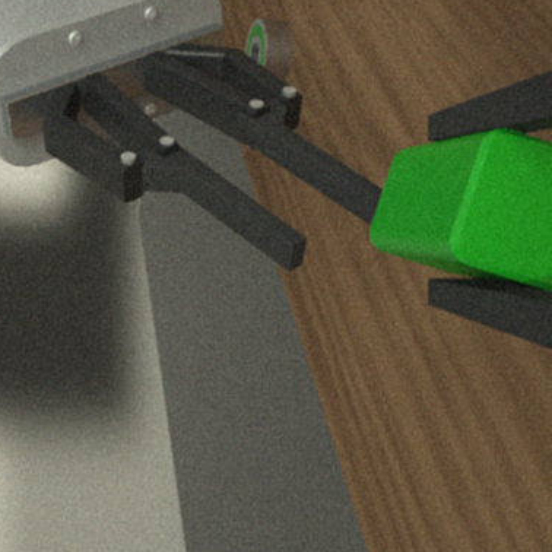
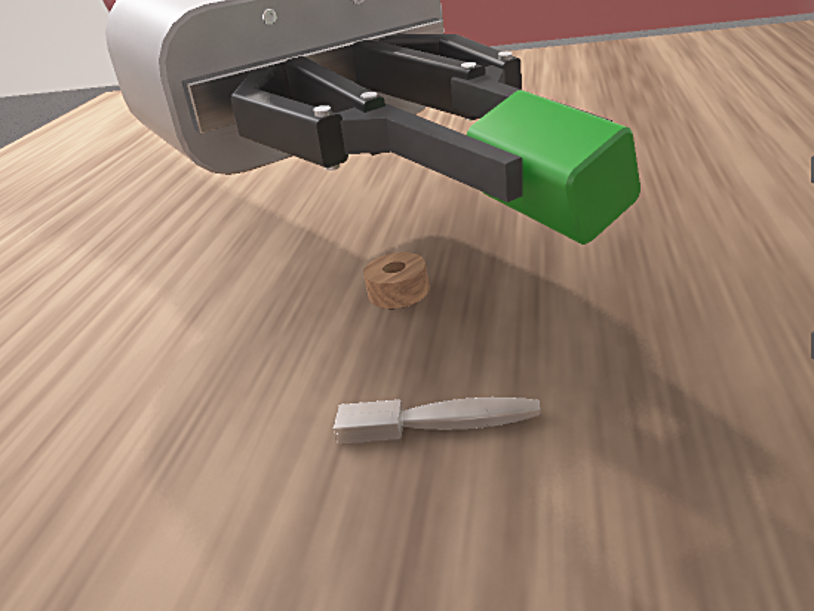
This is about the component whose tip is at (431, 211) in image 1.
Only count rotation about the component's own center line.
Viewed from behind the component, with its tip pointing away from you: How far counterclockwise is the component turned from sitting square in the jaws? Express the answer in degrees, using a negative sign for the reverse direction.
-18
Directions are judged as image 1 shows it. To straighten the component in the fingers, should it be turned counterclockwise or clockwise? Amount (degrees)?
Counterclockwise, 18°
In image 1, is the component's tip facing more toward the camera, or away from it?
Away
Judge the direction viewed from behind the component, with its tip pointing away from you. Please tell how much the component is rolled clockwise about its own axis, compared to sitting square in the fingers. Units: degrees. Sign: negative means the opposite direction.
+18
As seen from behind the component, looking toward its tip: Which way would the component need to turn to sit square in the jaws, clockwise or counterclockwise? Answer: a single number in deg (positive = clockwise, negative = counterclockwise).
-18
